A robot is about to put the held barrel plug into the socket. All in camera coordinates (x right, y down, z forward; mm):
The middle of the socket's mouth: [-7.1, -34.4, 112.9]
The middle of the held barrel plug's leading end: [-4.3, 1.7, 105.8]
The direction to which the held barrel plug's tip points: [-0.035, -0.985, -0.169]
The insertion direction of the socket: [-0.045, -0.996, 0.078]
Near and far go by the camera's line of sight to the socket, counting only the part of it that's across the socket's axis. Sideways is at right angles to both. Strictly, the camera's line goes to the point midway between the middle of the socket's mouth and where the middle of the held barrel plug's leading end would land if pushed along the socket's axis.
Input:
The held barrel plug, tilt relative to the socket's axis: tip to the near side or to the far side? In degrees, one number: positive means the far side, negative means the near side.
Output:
-14.2

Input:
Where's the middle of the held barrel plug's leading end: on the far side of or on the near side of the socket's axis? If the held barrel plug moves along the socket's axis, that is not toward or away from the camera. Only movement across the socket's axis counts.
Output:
Near side

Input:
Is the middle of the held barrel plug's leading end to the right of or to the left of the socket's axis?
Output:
Right
